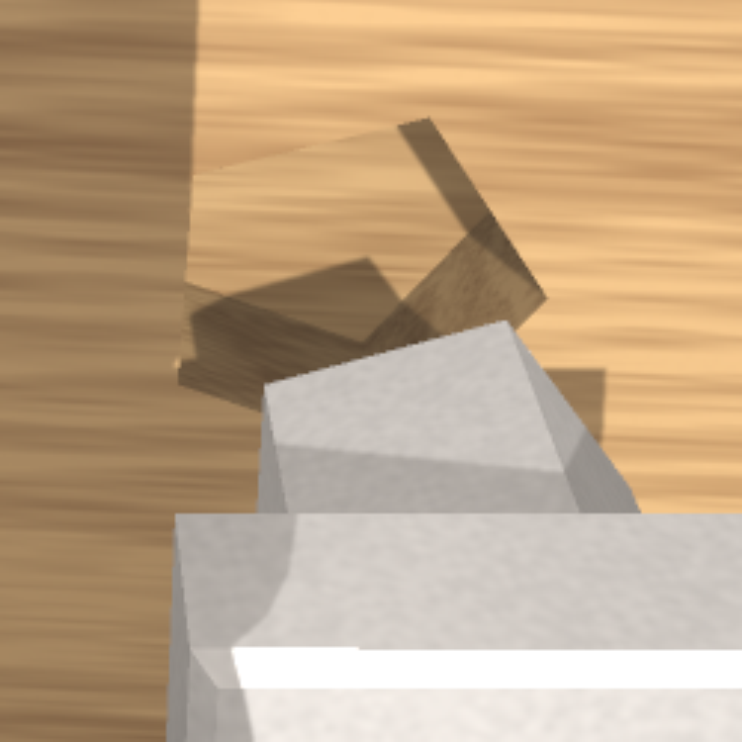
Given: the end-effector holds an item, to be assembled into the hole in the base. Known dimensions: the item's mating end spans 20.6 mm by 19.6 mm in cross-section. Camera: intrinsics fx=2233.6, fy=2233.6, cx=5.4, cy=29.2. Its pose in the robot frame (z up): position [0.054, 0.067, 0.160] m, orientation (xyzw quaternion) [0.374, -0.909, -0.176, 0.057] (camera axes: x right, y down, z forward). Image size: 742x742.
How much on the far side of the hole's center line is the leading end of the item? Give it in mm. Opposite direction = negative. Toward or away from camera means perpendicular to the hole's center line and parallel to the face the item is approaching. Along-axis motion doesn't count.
-1.3

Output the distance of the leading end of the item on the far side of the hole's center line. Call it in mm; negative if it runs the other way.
-1.3
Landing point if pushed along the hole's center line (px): (365, 266)
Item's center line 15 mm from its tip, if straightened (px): (472, 665)
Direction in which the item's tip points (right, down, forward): [0.00, -0.42, 0.91]

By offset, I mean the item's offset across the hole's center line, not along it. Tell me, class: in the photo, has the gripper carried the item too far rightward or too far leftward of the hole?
It has carried it too far rightward.
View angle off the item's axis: 37°

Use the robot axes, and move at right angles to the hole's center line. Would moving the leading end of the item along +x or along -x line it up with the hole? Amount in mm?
-x, 0.4 mm

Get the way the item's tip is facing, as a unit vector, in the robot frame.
[0.06, -0.02, -1.00]

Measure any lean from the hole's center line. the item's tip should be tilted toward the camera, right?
no

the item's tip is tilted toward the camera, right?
yes

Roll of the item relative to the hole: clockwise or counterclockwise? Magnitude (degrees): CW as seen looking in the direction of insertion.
Counterclockwise, 2°

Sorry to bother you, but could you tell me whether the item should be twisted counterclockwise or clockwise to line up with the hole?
Clockwise

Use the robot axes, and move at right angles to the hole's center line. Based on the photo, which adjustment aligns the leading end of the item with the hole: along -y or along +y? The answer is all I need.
+y
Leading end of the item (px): (424, 487)

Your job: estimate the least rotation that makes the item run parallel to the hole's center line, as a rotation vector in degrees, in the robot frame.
[1, 3, 0]

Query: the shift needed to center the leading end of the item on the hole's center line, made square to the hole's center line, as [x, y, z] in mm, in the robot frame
[-0.4, 1.9, 0.0]
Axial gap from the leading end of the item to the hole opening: 25.2 mm
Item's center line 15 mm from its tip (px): (479, 680)
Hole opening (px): (347, 289)
